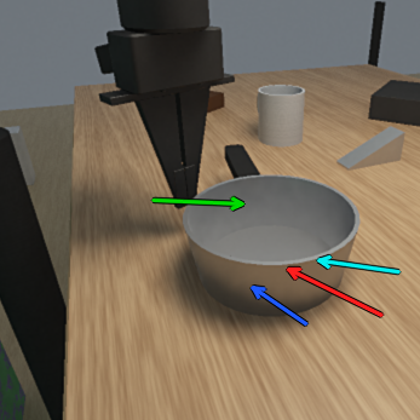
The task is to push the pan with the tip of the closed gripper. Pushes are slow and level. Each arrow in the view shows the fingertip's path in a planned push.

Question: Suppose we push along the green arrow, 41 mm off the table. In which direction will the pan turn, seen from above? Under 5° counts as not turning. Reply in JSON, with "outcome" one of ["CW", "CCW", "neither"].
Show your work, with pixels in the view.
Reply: The push goes from (153, 200) to (242, 203).
In the view, it goes mostly right.
The center of mass is at (269, 241). Projected to the push's height, it's at (269, 220).
The push's line passes above the center of mass.
Pushing right, above the center of mass, turns it clockwise.
Answer: {"outcome": "CW"}
